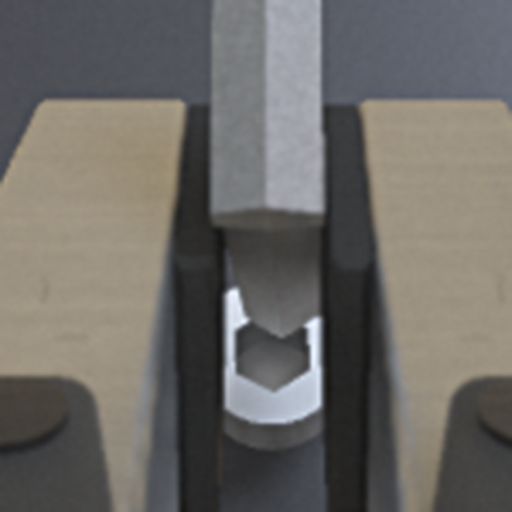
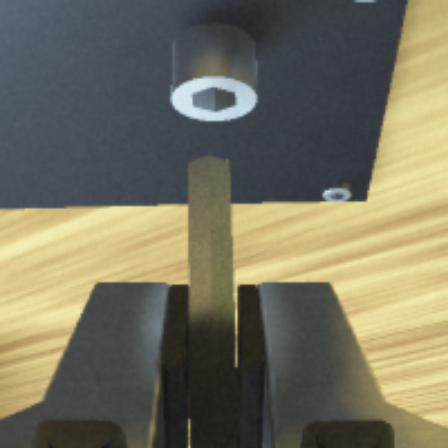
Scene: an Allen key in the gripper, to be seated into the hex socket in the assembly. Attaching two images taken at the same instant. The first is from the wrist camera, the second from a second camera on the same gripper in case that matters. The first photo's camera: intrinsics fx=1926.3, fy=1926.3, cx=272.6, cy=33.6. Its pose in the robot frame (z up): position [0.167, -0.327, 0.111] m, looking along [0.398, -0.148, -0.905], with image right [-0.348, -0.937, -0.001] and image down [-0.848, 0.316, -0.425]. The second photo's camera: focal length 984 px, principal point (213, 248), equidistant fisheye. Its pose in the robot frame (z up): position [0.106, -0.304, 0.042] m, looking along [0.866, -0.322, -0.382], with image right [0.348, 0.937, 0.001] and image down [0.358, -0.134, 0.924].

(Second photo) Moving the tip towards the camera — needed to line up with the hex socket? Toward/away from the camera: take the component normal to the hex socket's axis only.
Yes
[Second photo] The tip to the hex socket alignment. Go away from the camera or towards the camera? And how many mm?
1.2 mm towards
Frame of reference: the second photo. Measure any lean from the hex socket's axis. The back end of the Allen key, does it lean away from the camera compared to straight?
No
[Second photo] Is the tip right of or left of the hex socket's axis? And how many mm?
0.6 mm left
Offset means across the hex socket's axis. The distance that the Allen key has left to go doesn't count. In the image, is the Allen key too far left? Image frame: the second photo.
Yes
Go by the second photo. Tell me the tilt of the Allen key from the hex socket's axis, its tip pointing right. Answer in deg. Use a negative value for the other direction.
-1
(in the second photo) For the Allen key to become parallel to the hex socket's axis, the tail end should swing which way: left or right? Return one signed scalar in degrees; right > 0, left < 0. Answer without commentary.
-1
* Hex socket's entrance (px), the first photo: (272, 350)
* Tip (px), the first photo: (281, 296)
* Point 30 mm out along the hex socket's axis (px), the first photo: (271, 202)
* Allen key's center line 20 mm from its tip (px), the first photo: (276, 242)
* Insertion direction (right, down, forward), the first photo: [0.00, 0.42, 0.91]
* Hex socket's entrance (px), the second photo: (214, 99)
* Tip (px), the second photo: (208, 167)
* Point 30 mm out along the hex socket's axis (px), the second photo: (214, 335)
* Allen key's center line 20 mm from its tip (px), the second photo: (212, 316)
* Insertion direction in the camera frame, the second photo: [0.00, -0.92, 0.38]
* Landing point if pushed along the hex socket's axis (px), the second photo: (209, 105)
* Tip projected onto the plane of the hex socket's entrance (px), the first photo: (281, 333)
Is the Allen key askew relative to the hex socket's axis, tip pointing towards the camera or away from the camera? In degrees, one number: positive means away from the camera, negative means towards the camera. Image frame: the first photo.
+9
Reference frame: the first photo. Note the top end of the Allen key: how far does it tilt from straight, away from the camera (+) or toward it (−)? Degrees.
-9°
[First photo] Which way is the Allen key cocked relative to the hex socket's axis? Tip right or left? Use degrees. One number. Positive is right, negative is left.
+1
